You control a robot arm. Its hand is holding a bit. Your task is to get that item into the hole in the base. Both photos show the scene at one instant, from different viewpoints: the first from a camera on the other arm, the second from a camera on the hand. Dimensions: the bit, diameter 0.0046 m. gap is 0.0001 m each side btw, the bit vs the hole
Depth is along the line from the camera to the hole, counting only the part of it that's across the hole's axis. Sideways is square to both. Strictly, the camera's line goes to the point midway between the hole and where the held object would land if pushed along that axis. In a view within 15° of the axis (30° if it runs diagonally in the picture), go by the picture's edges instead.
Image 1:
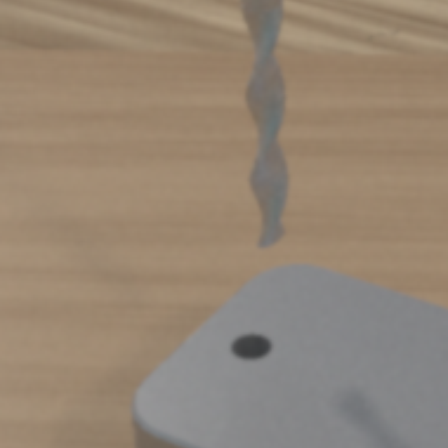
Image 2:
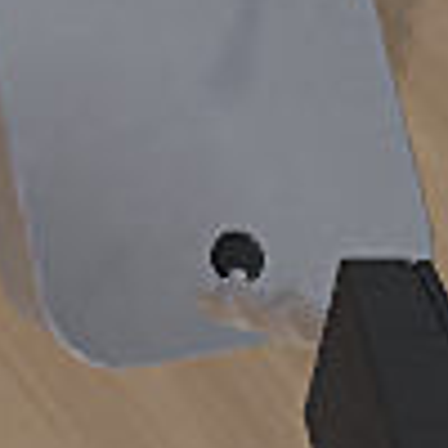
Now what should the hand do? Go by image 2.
Tilt the bit's tail end 3° toward the bottom of the picture, pivoting on its leading end. Shift the bit 3 mm toward the top of the picture and 5 mm to the far side. Then push it straight in.
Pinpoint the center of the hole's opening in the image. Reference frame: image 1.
[251, 346]
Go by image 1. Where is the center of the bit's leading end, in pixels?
[271, 238]
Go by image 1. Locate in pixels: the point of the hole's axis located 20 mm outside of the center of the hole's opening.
[243, 204]
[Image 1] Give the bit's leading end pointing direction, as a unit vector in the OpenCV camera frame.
[0.03, 0.88, 0.48]
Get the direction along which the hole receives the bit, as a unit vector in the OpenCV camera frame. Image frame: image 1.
[0.04, 0.90, 0.44]
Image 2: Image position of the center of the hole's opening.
[237, 257]
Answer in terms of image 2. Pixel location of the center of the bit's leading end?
[215, 292]
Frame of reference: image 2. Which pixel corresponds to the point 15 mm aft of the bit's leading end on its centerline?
[281, 310]
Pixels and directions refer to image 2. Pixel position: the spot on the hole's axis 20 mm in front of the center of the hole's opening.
[317, 286]
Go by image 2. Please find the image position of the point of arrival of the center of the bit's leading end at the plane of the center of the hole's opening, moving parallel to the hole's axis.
[175, 274]
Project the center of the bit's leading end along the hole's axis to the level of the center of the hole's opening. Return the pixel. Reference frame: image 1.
[274, 319]
